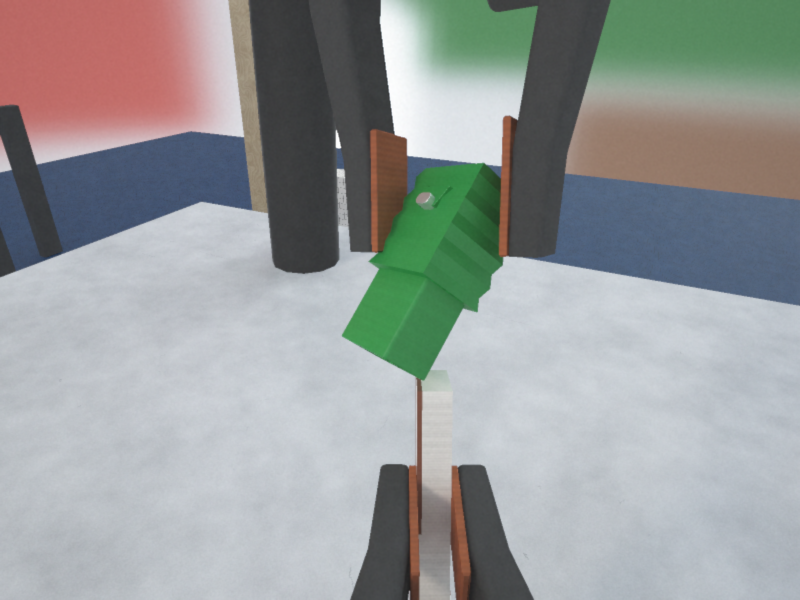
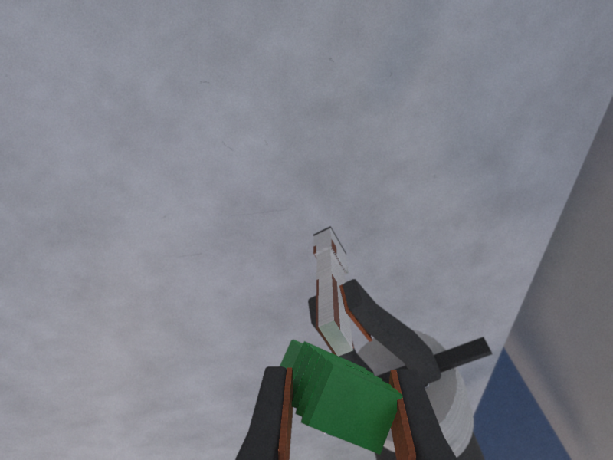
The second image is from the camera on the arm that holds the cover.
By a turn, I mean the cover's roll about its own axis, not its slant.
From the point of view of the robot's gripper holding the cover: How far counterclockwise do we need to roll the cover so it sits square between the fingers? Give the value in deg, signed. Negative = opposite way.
25
